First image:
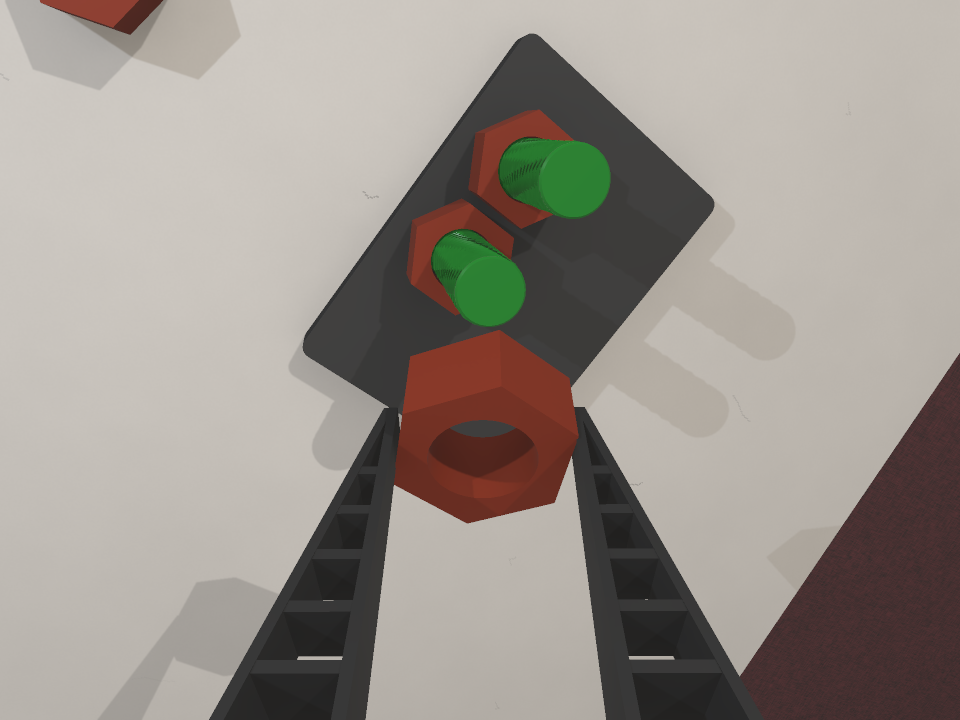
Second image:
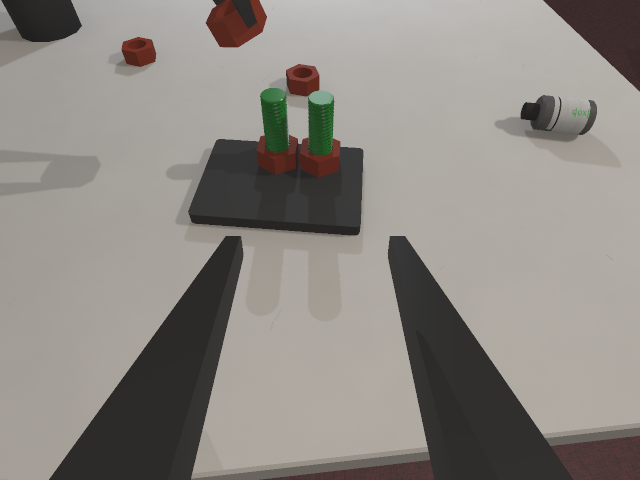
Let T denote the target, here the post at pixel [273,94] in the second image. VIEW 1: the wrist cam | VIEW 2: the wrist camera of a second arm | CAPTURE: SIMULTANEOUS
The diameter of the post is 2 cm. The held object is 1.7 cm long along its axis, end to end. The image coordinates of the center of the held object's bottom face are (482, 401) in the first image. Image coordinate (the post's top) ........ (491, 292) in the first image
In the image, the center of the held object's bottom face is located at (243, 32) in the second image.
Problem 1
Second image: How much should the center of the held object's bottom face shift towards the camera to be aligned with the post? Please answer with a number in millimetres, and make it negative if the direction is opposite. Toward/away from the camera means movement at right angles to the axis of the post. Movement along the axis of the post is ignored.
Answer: +4.7

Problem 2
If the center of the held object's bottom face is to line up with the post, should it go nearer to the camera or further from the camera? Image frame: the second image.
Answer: Nearer

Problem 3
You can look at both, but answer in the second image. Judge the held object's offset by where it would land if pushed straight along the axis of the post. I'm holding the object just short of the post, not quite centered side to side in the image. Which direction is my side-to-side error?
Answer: Leftward.

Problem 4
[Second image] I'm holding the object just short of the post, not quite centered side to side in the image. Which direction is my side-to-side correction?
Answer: Rightward.

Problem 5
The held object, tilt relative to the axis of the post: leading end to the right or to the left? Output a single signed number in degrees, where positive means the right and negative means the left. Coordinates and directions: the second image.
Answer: +22
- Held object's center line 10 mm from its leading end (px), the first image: (482, 434)
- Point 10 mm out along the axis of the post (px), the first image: (499, 301)
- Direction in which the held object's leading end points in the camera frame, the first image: [0.00, -0.61, 0.79]
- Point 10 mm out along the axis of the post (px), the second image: (272, 81)
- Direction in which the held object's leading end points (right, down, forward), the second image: [0.36, 0.56, 0.75]
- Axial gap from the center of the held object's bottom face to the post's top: 43.8 mm
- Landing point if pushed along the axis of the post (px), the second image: (251, 92)
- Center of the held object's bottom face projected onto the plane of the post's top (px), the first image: (451, 339)

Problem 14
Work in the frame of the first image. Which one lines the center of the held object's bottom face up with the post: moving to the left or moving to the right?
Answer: Right

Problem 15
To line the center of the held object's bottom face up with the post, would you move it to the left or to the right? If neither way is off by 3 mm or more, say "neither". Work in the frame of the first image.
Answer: Right
